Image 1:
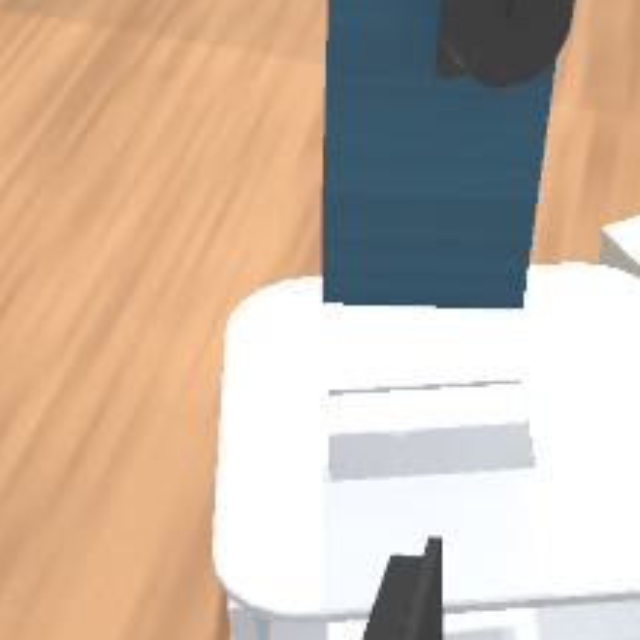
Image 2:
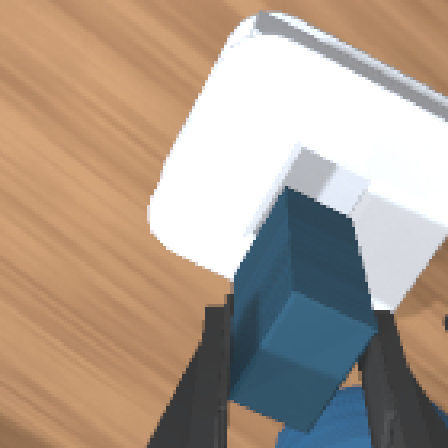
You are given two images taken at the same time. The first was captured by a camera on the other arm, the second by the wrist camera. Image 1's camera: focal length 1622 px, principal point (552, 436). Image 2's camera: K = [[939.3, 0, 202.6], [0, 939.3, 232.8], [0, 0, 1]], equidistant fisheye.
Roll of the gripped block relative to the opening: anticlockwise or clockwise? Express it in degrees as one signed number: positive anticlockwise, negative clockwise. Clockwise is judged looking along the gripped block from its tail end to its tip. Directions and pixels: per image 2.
-1
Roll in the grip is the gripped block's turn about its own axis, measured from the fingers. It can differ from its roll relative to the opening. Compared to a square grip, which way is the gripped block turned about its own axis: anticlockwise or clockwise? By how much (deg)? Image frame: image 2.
26 deg clockwise
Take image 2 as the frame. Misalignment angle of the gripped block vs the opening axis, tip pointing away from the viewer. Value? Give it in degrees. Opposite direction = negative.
5
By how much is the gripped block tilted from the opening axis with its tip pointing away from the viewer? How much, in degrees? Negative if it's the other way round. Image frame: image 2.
5
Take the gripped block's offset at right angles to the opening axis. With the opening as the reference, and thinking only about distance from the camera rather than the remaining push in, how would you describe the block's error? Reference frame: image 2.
Closer to the camera than the target
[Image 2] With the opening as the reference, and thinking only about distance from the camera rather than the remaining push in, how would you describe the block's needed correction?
Further from the camera
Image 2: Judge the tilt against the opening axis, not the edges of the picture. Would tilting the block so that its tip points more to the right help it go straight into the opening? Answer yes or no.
yes
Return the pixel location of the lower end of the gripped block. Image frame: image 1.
(419, 271)
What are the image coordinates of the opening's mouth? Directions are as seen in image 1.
(429, 422)
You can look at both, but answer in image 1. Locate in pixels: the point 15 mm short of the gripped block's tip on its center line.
(427, 170)
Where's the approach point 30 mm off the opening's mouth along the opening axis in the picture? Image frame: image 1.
(421, 234)
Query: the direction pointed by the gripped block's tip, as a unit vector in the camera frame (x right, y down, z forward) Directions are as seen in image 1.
[-0.12, 0.75, 0.66]
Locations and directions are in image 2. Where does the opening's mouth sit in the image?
(310, 209)
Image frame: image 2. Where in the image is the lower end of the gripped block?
(291, 246)
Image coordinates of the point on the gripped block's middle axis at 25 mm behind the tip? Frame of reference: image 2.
(296, 298)
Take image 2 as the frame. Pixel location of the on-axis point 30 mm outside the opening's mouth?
(307, 271)
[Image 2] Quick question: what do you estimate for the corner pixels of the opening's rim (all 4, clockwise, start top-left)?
(302, 148), (371, 183), (317, 267), (251, 235)
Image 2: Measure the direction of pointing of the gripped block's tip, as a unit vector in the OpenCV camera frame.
[0.05, -0.40, 0.91]
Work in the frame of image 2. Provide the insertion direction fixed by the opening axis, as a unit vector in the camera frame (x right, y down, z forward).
[0.12, -0.47, 0.87]
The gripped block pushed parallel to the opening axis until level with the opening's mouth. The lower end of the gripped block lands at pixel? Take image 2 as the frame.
(295, 203)
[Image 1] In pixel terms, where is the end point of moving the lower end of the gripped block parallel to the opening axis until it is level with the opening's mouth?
(425, 403)
